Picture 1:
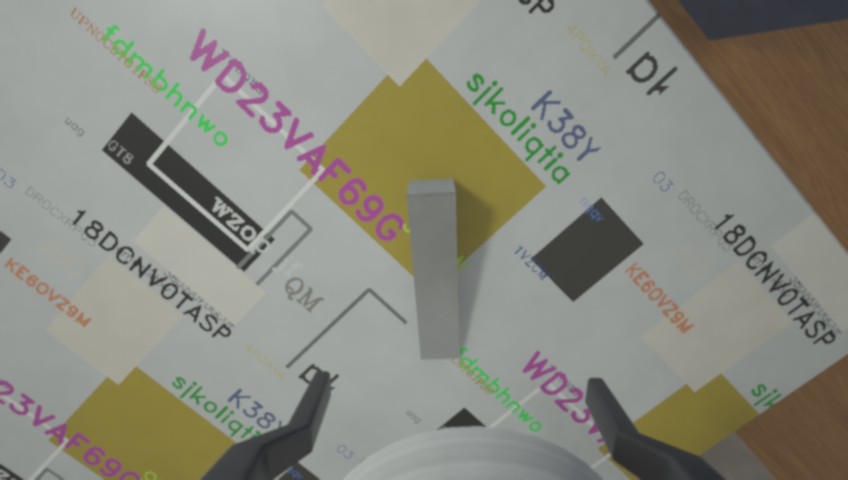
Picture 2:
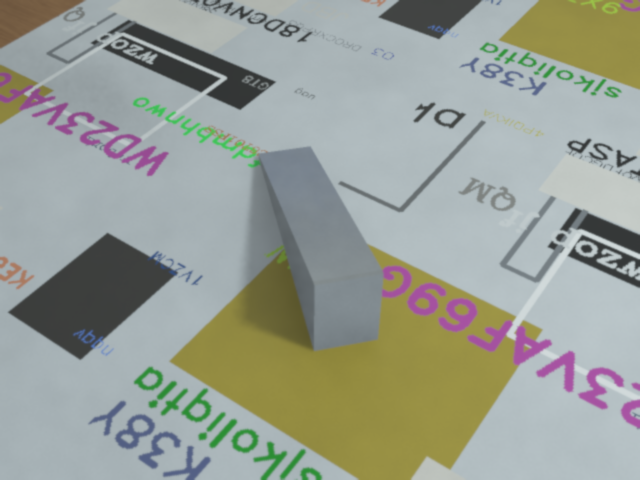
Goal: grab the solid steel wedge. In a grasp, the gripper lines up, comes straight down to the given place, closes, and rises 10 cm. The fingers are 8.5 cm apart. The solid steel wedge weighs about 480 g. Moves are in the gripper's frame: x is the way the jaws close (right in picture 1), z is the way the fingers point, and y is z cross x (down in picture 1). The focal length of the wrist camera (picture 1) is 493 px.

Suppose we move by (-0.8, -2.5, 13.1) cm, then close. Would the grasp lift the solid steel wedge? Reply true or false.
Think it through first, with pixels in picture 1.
Open fingertips: (361, 213) and (510, 216)
Their height above the table: 1.4 cm
Way in: clear.
The fingers overlap it by 2.0 cm from their tips.
Width at the pads: 2.5 cm
Once gripped, the pads press on it head-on.
Weight: about 480 g
Center of mass: (434, 254), 2.4 cm horizontally from the middle of where it's gripped
The pads can hold that.
Answer: true
